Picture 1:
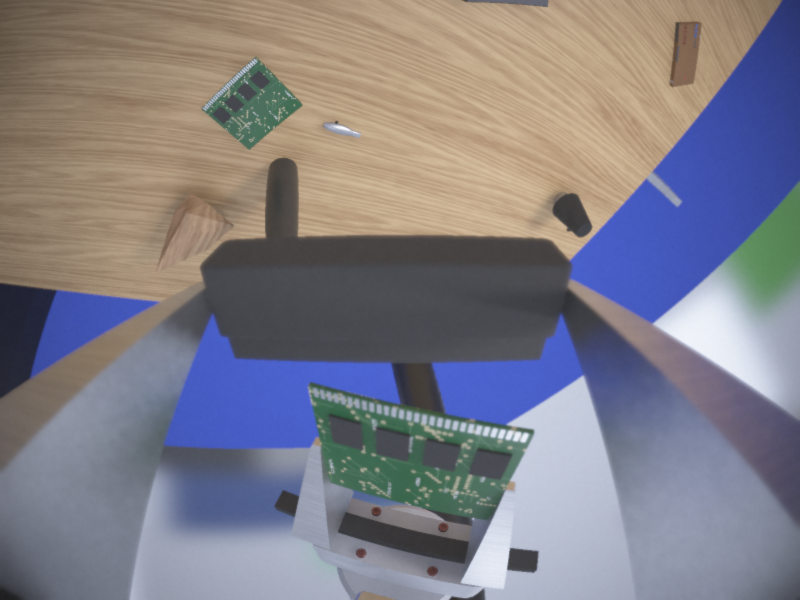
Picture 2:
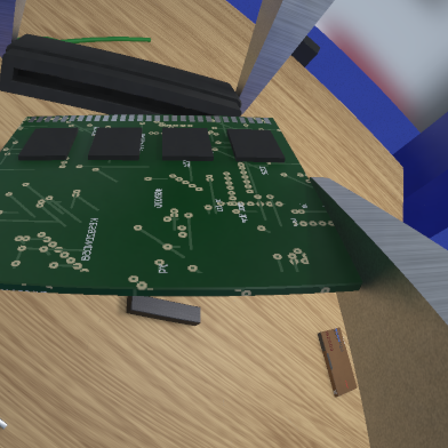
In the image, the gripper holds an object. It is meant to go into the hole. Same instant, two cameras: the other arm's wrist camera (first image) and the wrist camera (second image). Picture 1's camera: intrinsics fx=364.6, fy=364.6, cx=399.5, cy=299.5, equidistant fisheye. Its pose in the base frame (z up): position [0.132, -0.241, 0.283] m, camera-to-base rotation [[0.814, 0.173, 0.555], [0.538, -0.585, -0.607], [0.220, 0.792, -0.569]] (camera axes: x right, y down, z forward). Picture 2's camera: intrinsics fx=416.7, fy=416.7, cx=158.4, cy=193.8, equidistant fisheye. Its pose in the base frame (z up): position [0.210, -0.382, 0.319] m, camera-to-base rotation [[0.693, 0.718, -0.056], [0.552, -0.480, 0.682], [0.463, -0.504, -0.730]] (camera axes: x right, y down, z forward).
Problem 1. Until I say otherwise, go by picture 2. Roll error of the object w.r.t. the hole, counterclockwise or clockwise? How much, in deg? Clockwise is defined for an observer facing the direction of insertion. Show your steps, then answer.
Across its leading end, its midline runs from (30, 119) to (268, 120)
Matched to the hole, that would run from (30, 89) to (261, 148)
So it's rolled about 15° counterclockwise
Final answer: counterclockwise, 15 degrees

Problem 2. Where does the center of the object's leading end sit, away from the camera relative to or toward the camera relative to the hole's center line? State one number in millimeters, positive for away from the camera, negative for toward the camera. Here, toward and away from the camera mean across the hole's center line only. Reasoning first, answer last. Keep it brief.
Picture 2: leading end at (148, 117), hole at (119, 97)
Picture 1: leading end at (417, 409), hole at (385, 346)
Let g be the gap along the axis, d the offset away from picture 2's camera, and s the offset to the right in picture 2
s ≈ 8.0 mm
In picture 2 it looks 3.3 mm out along the axis: 0.32 g + 0.94 d - 0.1 s = 3.3
In picture 1 it looks 16.3 mm out along the axis: 0.77 g - 0.62 d + 0.13 s = 16.3
Solving: g = 18.3 mm, d = -1.9 mm
Final answer: -1.9

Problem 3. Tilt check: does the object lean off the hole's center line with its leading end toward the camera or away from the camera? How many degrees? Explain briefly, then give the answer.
If it were straight, the object would be seen about 21° from end-on
It's seen about 22° from end-on
Its rear end leans 22 - 21 = 1° away from the camera, so its leading end points toward the camera
Final answer: toward, 1 degree

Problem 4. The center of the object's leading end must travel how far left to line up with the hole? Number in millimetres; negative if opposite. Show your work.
Leading end at (148, 117), hole at (119, 97)
Gap along the axis ≈ 18.3 mm
Pushed straight in, it lands at (148, 94)
Its miss has a component of 28.6 px right
Scale that way ≈ 3.59 px/mm
Offset = 28.6 / 3.59 = 8.0 mm
Final answer: 8.0

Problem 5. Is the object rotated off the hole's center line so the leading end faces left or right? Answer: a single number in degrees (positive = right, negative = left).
2
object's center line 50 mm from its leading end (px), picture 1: (408, 495)
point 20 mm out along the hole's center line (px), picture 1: (387, 405)
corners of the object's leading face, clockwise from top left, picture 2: (30, 116), (269, 117), (268, 123), (31, 122)
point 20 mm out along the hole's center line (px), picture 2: (114, 124)
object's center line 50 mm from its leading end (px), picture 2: (137, 258)
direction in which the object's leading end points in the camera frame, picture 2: [0.01, -0.54, 0.84]
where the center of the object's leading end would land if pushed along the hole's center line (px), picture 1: (420, 355)
